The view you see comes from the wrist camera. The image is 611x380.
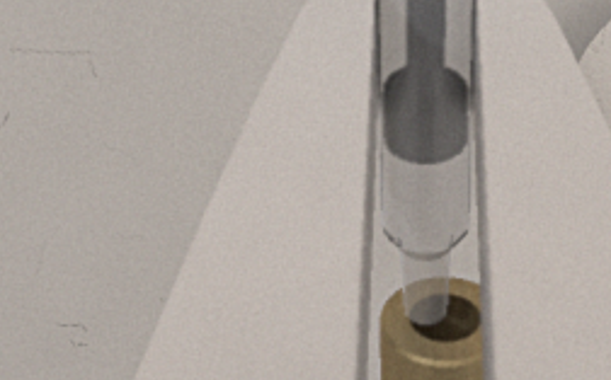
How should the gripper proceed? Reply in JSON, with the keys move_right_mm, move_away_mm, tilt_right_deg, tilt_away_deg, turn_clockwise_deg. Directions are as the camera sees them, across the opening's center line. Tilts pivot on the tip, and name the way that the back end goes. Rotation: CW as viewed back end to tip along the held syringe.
{"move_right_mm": 2.2, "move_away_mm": -0.3, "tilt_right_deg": 0, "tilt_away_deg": 6, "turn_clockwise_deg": 0}
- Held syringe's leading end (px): (425,308)
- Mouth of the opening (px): (445,317)
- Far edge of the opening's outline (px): (445,293)
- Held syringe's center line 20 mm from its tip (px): (425,172)
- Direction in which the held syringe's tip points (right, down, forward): [0.02, 0.82, 0.58]
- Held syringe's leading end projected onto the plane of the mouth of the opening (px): (425,315)
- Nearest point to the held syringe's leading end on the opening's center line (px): (445,310)
